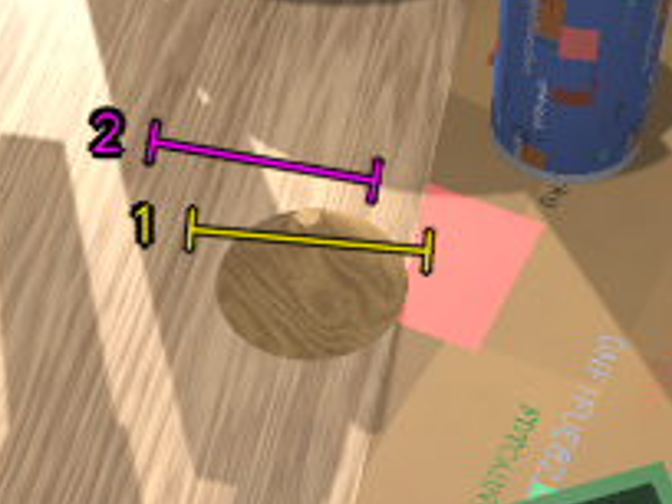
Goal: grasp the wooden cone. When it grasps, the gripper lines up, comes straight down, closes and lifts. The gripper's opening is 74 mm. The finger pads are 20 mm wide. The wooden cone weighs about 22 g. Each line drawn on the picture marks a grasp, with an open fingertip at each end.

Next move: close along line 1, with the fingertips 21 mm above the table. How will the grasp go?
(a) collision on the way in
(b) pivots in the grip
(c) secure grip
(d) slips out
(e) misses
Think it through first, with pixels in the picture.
Open fingertips: (190, 229) and (427, 251)
Way in: clear.
The fingers overlap it by 11 mm from their tips.
They meet a corner or a slope.
That's too steep for friction to hold.
Answer: d
